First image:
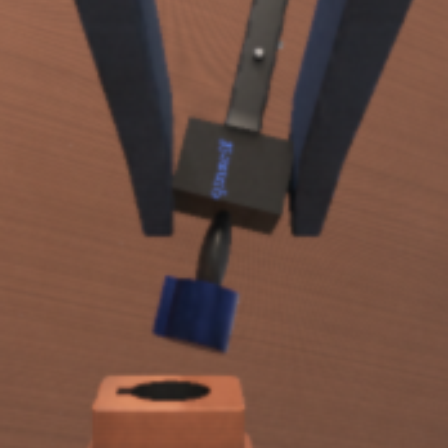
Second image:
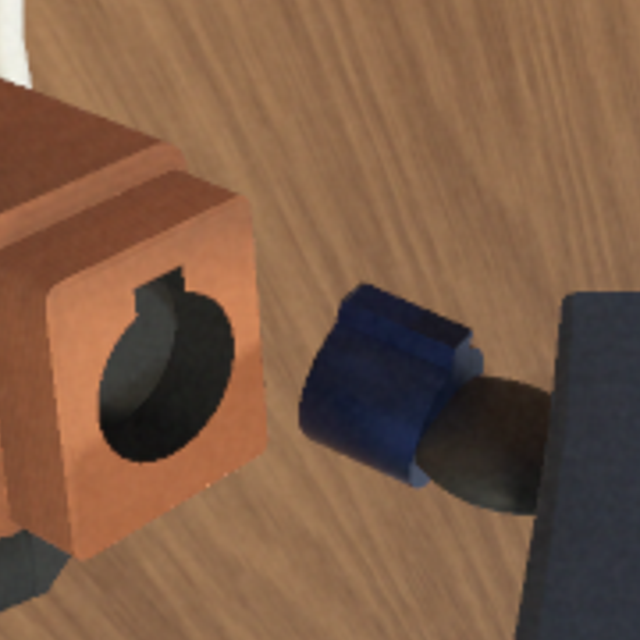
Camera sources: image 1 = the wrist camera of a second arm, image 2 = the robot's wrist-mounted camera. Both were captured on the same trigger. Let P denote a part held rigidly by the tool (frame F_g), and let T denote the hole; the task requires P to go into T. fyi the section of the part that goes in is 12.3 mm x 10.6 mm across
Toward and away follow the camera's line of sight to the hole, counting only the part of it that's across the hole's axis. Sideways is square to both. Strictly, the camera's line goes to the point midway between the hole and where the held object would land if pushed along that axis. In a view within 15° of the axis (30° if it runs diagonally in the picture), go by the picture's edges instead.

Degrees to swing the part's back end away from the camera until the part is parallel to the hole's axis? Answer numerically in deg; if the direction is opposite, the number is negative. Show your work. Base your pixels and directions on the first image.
If it were straight, the part would be seen about 78° from end-on
It's seen about 94° from end-on
Its back end leans 94 - 78 = 16° away from the camera, so its leading end points towards the camera
So: -16
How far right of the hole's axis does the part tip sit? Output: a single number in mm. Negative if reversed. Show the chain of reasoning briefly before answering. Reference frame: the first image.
Leading end at (194, 345), hole at (169, 390)
Gap along the axis ≈ 3.7 mm
Pushed straight in, it lands at (194, 370)
Its miss has a component of 24.5 px right
Scale that way ≈ 6.62 px/mm
Offset = 24.5 / 6.62 = 3.7 mm
So: 3.7
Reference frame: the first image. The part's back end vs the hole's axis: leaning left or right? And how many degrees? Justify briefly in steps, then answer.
Leading end at (194, 345)
50 mm back along its center line: (258, 52)
If it were straight, that would be at (194, 28)
The difference has a component of 67.5 px right
At about 5.74 px/mm, that's 67.5 / 5.74 = 11.8 mm
Its back end leans asin(11.8 / 50) = 14° that way, so its leading end points left
So: right, 14 deg
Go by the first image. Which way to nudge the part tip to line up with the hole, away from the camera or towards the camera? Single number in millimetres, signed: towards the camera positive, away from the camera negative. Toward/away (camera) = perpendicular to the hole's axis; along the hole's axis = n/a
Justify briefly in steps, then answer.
The first image: leading end at (194, 345), hole at (169, 390)
The second image: leading end at (335, 367), hole at (167, 377)
Let g be the gap along the axis, d the offset away from the first image's camera, and s the offset to the right in the first image
s ≈ 3.7 mm
In the first image it looks 6.4 mm out along the axis: 0.97 g + 0.24 d = 6.4
In the second image it looks -5.6 mm across the axis (down is positive): -0.69 d + 0.72 s = -5.6
Solving: g = 3.6 mm, d = 12.0 mm
So: 12.0
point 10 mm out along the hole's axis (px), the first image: (170, 317)
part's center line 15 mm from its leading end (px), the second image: (523, 452)
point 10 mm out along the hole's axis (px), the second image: (271, 426)
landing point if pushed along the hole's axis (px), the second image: (298, 351)
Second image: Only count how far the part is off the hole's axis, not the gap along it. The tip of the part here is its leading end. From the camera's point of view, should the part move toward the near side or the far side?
Toward the near side.
